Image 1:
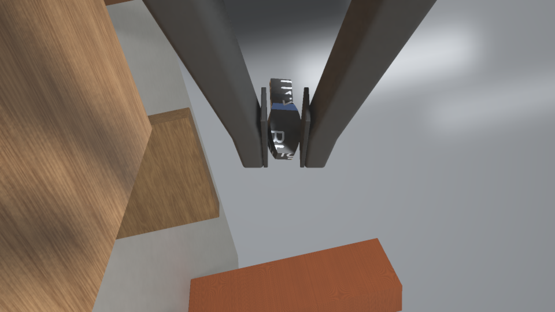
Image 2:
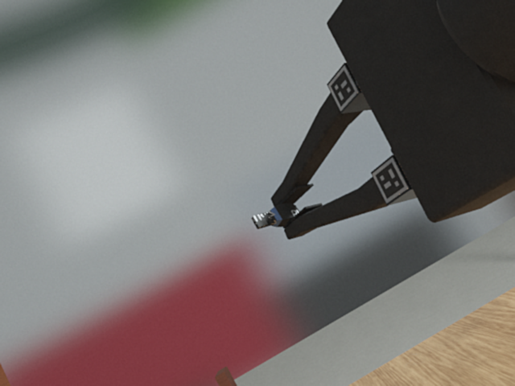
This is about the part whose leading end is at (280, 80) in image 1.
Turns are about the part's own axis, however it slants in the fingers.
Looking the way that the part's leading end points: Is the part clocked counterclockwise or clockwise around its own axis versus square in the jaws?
Clockwise
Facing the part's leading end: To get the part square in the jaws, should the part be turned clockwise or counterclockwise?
Clockwise
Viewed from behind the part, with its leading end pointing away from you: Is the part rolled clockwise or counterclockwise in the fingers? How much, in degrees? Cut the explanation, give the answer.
Clockwise, 10°
